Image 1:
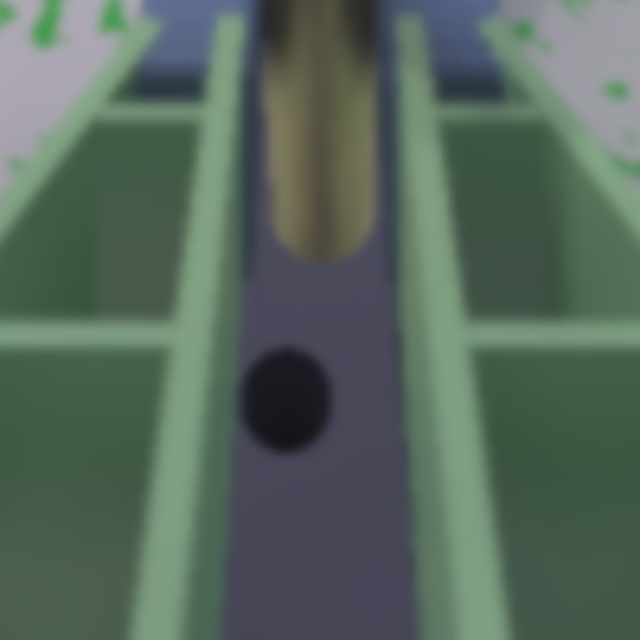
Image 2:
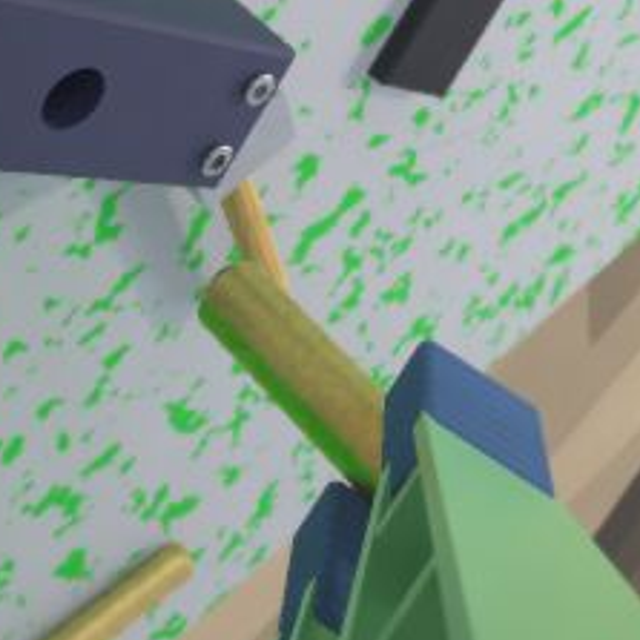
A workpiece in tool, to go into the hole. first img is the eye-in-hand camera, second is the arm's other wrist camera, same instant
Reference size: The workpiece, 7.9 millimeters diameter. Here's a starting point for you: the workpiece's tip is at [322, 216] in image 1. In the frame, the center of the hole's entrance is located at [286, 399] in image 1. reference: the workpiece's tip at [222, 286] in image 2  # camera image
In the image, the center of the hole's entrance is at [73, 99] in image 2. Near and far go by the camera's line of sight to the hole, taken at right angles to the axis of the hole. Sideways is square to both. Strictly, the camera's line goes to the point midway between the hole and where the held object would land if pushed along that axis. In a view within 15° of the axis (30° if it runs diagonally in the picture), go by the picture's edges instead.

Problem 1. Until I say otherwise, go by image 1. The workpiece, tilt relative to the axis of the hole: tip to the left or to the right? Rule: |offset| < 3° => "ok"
ok
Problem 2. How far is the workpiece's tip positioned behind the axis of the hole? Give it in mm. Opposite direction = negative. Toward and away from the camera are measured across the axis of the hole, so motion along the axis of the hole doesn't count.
1.9
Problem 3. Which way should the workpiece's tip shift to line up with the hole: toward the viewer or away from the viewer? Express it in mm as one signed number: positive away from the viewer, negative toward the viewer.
-1.9
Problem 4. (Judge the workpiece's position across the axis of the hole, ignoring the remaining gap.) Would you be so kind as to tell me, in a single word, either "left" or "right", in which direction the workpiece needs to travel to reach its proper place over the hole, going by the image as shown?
left
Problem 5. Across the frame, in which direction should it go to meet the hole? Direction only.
left
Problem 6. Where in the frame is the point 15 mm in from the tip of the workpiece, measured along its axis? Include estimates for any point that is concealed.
[321, 119]
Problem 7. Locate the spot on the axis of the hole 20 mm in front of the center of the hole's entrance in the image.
[283, 294]
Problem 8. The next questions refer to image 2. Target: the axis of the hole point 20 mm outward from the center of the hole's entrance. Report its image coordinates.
[177, 206]
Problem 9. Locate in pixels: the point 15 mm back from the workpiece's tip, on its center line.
[317, 384]
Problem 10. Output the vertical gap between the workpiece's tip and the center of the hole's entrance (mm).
28.8
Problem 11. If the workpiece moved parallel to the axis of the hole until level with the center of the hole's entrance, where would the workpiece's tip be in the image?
[70, 124]
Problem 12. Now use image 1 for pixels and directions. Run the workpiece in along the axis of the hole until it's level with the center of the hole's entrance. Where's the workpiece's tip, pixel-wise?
[322, 374]
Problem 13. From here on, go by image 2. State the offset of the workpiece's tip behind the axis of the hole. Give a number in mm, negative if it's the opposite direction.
2.9
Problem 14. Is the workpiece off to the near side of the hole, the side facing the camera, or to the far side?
far
